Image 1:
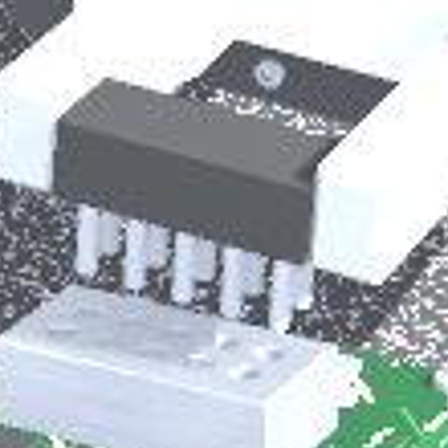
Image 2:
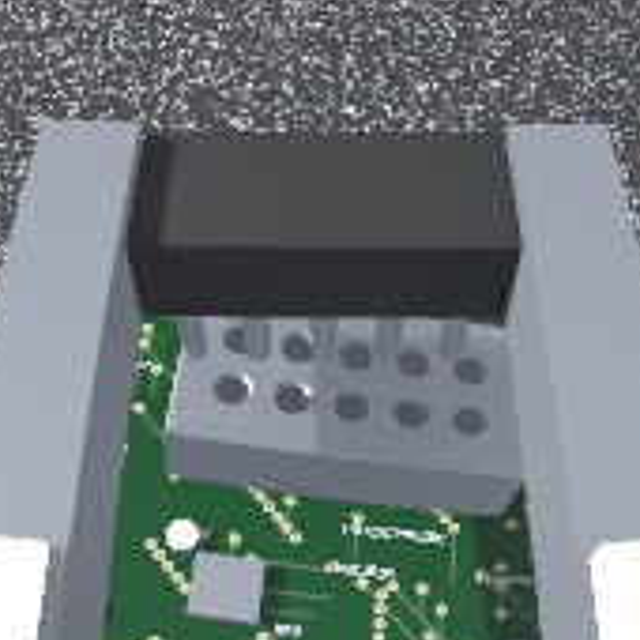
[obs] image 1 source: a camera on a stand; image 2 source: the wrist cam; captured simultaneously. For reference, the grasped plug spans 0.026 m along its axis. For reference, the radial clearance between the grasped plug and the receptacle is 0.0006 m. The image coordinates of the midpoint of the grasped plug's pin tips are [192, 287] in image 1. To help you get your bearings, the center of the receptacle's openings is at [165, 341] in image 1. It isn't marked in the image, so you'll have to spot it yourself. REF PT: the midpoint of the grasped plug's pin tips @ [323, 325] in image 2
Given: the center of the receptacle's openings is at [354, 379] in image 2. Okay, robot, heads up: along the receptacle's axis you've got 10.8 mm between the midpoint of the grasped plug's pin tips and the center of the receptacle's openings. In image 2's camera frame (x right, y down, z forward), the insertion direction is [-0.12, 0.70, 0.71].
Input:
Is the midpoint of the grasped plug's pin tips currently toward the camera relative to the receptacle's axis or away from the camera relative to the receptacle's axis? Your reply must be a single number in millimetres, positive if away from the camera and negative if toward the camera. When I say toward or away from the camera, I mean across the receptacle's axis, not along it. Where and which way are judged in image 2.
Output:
0.4
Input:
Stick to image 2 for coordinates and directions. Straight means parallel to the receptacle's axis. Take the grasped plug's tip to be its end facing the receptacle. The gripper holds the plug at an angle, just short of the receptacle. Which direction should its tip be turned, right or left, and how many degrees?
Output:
Left, 7 degrees
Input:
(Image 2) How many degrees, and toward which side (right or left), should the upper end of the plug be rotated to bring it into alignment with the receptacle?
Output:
7° to the right
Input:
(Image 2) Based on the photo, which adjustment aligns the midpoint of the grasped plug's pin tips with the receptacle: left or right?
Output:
right
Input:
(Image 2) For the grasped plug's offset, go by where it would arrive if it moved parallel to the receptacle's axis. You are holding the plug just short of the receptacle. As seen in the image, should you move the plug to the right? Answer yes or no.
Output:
Yes
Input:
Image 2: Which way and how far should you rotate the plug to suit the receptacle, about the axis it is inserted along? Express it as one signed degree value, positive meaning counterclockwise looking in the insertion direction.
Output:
-5°
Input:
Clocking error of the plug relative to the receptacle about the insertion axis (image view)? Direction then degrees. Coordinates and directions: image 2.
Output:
CCW 5 deg
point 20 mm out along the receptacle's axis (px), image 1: [163, 221]
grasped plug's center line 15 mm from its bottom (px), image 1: [200, 199]
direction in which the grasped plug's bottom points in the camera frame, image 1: [-0.08, 0.84, 0.54]
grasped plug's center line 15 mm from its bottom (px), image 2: [323, 251]
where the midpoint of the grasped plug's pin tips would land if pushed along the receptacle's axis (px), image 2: [314, 367]
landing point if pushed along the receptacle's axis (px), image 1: [193, 351]
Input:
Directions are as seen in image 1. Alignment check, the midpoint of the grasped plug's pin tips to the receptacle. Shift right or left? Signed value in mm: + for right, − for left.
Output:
-4.3
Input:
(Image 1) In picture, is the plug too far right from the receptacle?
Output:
Yes
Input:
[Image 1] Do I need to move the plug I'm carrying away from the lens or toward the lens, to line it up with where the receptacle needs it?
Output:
I need to move it away from the lens.
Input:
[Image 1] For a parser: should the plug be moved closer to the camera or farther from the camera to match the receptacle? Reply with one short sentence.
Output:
It should be moved farther from the camera.
